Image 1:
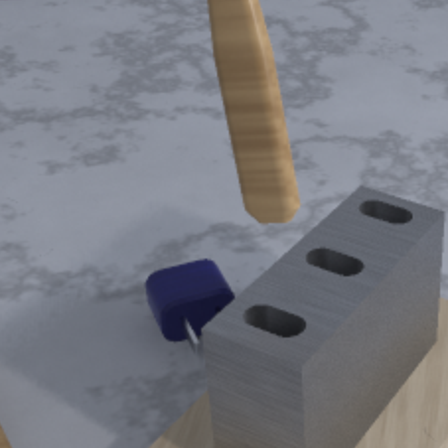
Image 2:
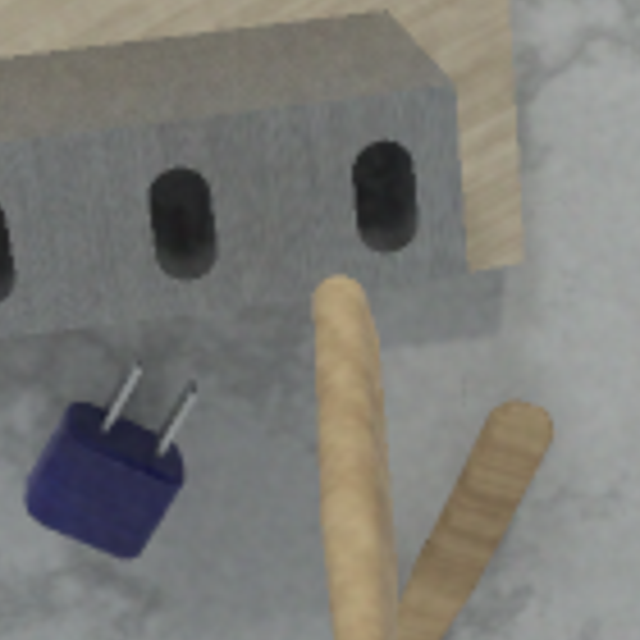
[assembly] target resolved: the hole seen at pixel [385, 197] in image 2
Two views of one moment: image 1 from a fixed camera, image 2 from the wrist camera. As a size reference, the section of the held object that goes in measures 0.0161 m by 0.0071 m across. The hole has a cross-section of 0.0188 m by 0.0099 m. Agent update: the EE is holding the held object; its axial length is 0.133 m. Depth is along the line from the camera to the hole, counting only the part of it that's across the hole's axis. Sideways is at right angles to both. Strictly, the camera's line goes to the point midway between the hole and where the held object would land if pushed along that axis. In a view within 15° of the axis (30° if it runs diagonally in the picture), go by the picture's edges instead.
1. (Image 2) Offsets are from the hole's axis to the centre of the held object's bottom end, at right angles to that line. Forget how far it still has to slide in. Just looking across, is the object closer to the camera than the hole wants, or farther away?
farther away
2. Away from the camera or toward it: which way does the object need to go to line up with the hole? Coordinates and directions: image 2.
toward
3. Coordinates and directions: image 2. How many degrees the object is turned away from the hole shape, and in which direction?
10.0° counterclockwise
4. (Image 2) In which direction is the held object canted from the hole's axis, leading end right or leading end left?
right
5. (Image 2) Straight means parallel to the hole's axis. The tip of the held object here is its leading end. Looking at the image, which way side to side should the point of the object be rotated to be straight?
Left
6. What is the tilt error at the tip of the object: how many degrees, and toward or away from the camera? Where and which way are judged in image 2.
11.7° toward the camera
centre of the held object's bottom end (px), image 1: [275, 220]
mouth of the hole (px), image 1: [274, 320]
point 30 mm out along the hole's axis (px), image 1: [269, 232]
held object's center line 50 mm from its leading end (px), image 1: [240, 38]
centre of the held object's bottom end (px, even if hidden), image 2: [345, 303]
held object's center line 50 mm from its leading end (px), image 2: [361, 567]
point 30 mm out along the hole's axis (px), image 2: [425, 266]
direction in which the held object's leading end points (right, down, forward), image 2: [-0.03, -0.48, 0.87]
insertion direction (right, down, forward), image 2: [-0.16, -0.23, 0.96]
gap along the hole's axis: 25 mm
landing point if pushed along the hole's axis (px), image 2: [320, 241]
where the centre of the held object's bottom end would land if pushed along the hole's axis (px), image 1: [278, 292]
